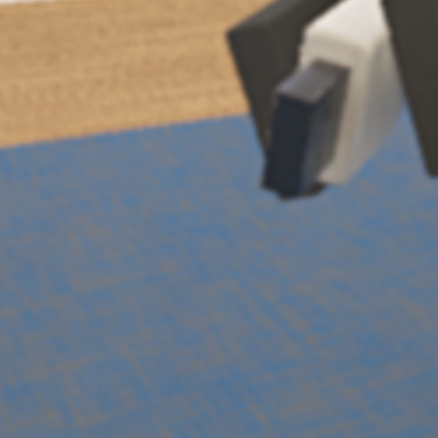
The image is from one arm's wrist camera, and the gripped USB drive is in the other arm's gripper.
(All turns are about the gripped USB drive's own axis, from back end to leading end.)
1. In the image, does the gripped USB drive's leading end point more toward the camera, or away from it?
toward

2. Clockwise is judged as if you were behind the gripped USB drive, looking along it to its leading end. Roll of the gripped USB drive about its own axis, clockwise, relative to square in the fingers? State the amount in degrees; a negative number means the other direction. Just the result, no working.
-28
